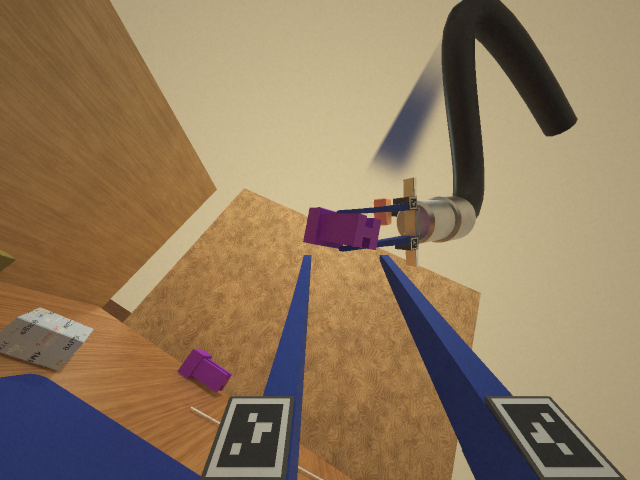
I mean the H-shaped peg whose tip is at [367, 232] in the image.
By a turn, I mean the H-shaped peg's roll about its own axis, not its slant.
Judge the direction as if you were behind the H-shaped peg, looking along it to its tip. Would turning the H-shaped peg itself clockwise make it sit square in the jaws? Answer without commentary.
Yes
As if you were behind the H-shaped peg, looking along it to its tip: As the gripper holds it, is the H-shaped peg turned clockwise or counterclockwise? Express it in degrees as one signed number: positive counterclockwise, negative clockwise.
+16
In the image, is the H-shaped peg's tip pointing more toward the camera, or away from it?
Toward
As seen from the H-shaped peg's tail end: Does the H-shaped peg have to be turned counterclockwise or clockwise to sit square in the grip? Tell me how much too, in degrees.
16 degrees clockwise
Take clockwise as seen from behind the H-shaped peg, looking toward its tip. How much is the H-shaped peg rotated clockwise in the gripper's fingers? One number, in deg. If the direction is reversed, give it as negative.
-16
